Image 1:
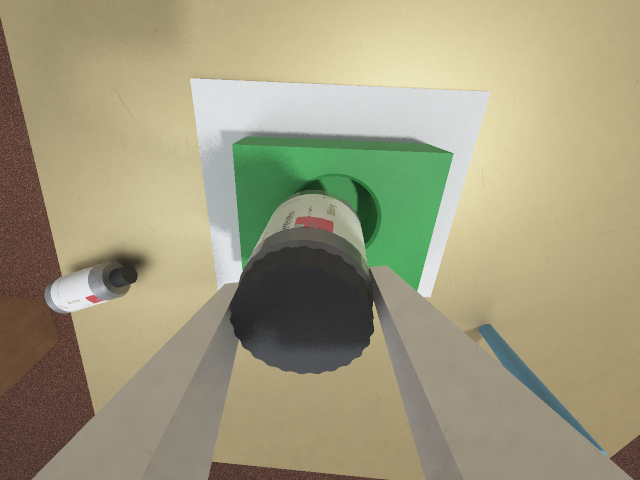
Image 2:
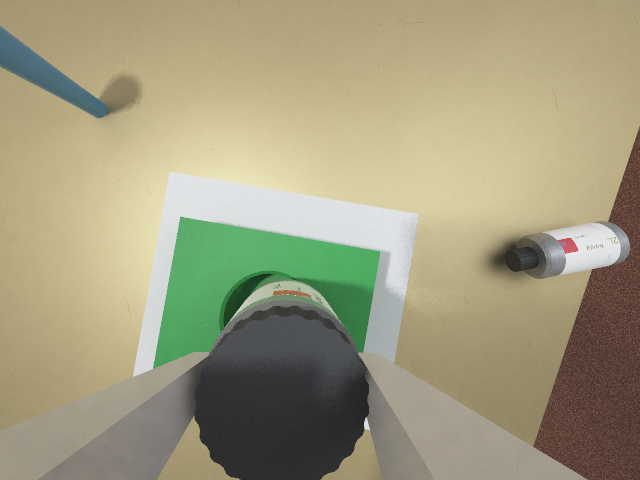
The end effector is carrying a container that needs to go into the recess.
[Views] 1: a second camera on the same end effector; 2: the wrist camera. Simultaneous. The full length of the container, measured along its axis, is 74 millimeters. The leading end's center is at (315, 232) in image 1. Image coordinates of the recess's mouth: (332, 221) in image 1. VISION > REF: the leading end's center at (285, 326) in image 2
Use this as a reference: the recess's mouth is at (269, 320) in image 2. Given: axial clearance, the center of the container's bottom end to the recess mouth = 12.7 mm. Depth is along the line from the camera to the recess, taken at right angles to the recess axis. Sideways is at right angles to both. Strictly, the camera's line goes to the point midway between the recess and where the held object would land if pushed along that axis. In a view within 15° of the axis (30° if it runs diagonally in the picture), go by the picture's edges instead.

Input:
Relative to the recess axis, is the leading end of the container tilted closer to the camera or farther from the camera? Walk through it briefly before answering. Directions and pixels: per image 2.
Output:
Leading end at (285, 326)
50 mm back along its center line: (284, 365)
If it were straight, that would be at (272, 366)
The difference has a component of 5.2 px closer to the camera
At about 2.68 px/mm, that's 5.2 / 2.68 = 1.9 mm
Its back end leans asin(1.9 / 50) = 2° that way, so its leading end points farther from the camera
=> Farther
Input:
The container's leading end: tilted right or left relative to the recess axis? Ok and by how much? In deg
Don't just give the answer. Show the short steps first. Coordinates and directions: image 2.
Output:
Leading end at (285, 326)
50 mm back along its center line: (284, 365)
If it were straight, that would be at (272, 366)
The difference has a component of 11.0 px right
At about 2.68 px/mm, that's 11.0 / 2.68 = 4.1 mm
Its back end leans asin(4.1 / 50) = 5° that way, so its leading end points left
=> Left, 5 deg
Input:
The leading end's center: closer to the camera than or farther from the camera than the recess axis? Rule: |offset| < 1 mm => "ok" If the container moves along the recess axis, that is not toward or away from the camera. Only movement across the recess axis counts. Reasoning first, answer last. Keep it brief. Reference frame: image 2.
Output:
Image 2: leading end at (285, 326), recess at (269, 320)
Image 1: leading end at (315, 232), recess at (332, 221)
Let g be the gap along the axis, d the offset away from image 2's camera, and s the offset to the right in image 2
s ≈ 10.3 mm
In image 2 it looks -1.8 mm out along the axis: 0.3 g + 0.95 d - 0.09 s = -1.8
In image 1 it looks 4.2 mm out along the axis: 0.4 g - 0.8 d - 0.46 s = 4.2
Solving: g = 12.6 mm, d = -4.9 mm
=> Closer
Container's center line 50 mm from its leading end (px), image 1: (307, 284)
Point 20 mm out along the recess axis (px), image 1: (335, 235)
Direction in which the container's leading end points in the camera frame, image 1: [0.09, -0.46, 0.88]
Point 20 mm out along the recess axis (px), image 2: (262, 331)
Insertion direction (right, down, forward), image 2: [0.02, 0.02, 1.00]
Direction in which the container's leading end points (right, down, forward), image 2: [-0.07, 0.02, 1.00]
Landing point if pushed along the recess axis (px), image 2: (287, 320)
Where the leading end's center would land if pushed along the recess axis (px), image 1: (314, 224)
